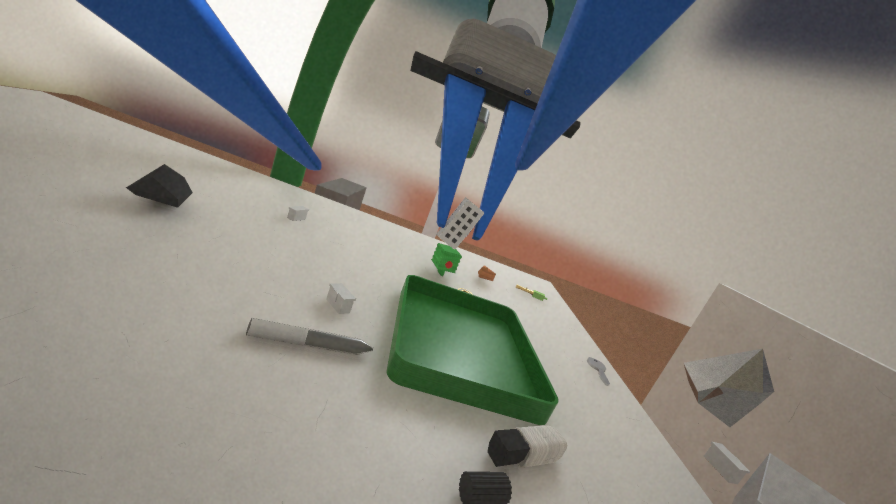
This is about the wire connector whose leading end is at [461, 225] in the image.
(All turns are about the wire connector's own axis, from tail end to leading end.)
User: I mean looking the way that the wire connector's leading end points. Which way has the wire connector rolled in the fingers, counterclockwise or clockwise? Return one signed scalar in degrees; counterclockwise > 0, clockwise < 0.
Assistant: 18
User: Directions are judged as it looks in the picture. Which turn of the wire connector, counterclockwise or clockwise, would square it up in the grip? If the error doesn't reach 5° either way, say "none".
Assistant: counterclockwise
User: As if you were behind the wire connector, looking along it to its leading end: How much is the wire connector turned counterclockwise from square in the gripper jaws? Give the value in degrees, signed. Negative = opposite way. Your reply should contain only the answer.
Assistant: 18
